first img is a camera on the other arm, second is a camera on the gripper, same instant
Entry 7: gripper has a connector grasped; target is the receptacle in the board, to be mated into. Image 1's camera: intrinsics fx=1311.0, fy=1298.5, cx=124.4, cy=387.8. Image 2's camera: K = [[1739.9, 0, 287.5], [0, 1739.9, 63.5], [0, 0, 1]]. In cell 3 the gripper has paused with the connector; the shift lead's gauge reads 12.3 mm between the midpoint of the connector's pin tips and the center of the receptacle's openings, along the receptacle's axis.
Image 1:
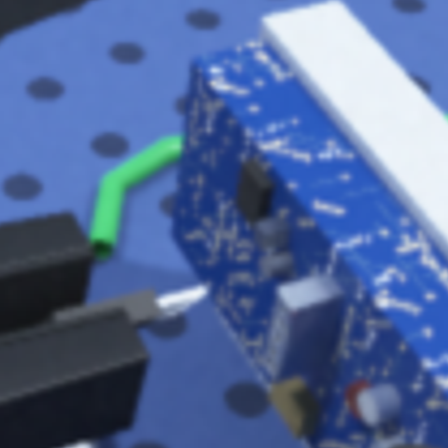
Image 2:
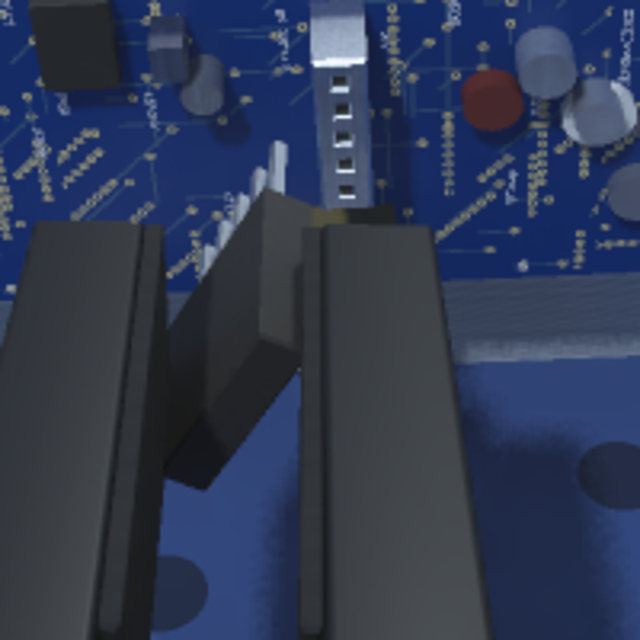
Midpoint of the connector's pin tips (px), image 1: (188, 301)
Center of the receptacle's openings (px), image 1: (276, 337)
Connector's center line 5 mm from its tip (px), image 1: (161, 309)
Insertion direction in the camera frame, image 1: [0.91, -0.29, 0.30]
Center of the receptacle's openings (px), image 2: (343, 139)
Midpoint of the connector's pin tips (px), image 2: (242, 199)
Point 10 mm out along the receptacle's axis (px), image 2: (346, 210)
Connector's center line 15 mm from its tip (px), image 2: (236, 318)
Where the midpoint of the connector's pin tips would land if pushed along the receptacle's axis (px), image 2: (245, 110)
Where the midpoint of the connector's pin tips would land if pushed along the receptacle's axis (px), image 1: (253, 282)
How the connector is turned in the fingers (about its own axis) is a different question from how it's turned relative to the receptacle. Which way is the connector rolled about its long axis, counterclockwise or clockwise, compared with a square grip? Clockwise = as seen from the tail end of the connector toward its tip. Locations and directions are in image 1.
Clockwise
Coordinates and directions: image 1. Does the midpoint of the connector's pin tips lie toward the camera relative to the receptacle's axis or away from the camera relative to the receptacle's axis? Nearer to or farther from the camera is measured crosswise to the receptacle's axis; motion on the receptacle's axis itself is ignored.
Away
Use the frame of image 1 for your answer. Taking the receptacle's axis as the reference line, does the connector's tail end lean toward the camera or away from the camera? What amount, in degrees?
1° toward
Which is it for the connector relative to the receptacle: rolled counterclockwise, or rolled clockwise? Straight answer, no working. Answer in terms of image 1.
Clockwise
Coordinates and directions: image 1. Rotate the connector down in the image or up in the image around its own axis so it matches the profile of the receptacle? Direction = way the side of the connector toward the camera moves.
Up
